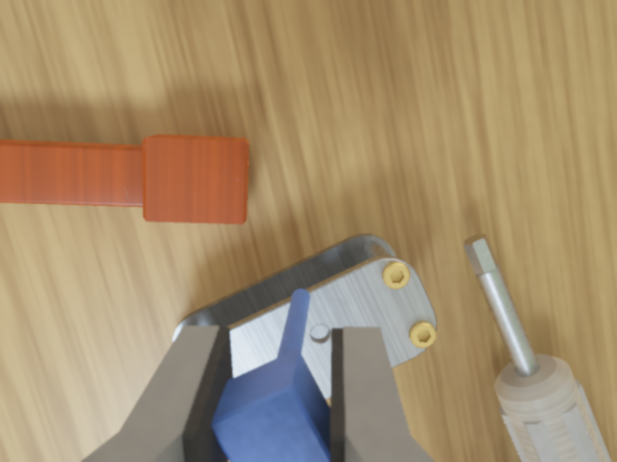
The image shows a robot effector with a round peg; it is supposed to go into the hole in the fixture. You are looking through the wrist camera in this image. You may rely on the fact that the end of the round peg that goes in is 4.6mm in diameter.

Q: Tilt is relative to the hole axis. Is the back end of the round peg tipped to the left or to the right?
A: left
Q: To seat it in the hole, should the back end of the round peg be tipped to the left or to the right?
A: right
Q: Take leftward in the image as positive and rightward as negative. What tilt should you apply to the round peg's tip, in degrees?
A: 8.2°
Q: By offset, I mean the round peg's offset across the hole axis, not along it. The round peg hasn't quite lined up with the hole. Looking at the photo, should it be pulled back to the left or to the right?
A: It should be pulled back to the right.
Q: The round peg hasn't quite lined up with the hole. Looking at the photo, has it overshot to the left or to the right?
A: It has overshot to the left.
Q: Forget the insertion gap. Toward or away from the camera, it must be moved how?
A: Away from the camera
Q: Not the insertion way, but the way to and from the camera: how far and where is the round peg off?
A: 10.9 mm too close to the camera
